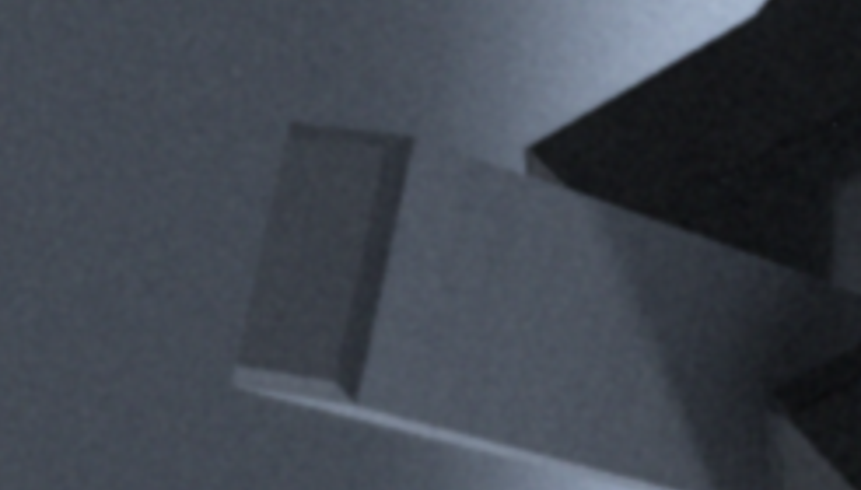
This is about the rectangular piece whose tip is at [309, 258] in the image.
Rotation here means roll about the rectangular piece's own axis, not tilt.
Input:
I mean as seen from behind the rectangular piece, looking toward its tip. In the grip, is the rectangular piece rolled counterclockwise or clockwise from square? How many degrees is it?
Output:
Clockwise, 30 degrees
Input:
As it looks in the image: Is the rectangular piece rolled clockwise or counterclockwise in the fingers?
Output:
Counterclockwise
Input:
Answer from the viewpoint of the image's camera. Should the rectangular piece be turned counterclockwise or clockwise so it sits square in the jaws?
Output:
Clockwise
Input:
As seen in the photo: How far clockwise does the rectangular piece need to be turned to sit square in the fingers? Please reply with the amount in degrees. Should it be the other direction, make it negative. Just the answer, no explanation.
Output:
30
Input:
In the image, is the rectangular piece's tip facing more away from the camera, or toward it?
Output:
Toward
